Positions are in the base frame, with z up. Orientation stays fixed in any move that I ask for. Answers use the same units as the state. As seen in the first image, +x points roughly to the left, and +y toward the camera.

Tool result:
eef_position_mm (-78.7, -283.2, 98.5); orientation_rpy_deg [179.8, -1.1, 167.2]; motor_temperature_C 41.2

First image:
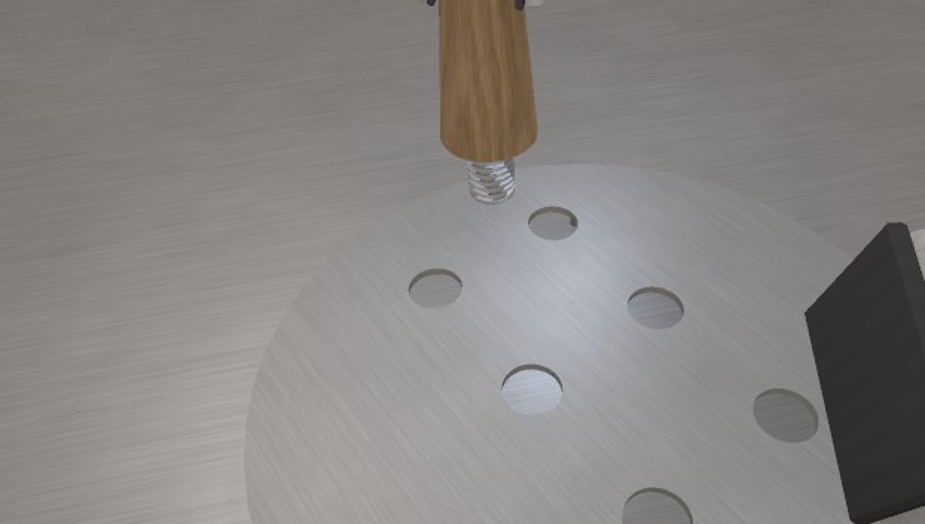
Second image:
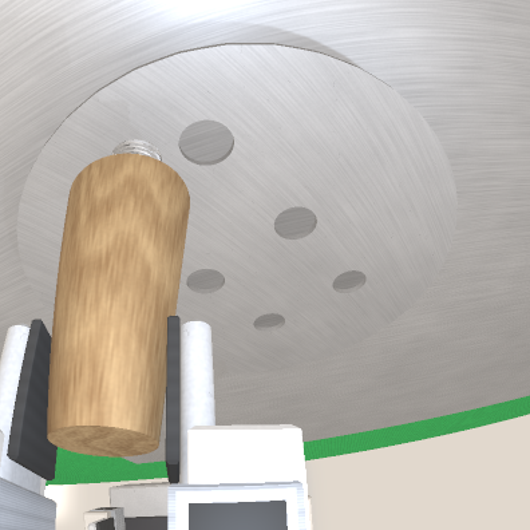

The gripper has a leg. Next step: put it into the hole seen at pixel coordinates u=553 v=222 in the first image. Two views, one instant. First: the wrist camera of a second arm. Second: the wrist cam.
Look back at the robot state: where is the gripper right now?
(-78.7, -283.2, 98.5)
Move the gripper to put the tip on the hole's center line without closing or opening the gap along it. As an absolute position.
(-99.6, -278.2, 98.5)
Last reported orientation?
[179.8, -1.1, 167.2]
